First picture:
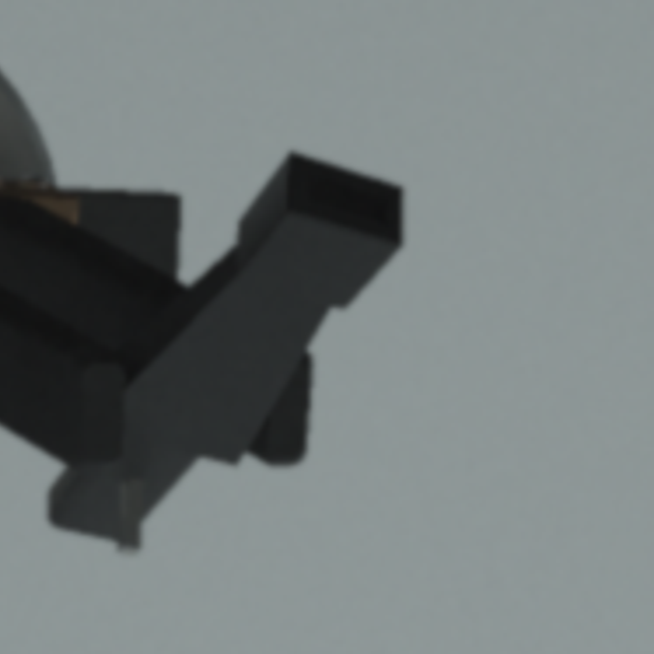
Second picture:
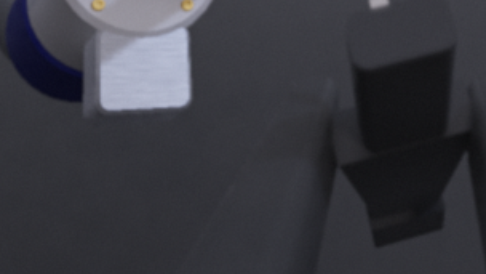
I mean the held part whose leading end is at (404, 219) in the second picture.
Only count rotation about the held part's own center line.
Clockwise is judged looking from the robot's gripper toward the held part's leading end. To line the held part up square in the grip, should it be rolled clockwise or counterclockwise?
Clockwise
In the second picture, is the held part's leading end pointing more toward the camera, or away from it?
Away
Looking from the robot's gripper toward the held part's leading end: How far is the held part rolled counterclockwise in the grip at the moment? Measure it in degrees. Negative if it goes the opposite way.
+15
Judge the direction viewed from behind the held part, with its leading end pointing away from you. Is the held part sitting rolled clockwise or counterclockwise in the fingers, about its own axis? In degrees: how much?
Counterclockwise, 15°
